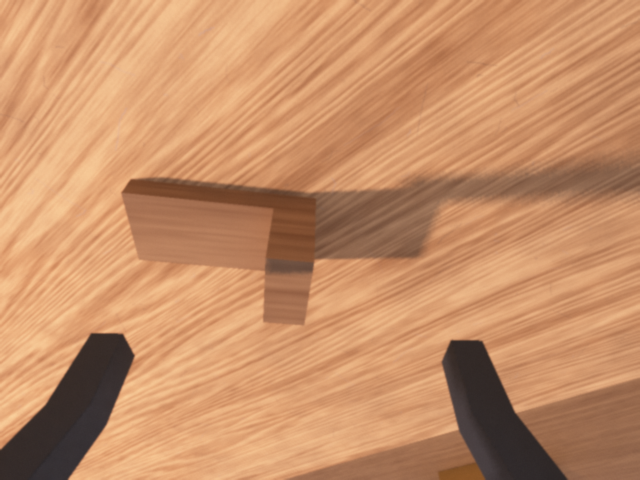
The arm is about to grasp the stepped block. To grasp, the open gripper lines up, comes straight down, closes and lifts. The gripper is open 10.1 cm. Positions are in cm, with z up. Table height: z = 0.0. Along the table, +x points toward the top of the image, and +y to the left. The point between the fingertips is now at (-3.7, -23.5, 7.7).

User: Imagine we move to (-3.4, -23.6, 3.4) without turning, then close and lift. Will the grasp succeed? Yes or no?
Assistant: Yes
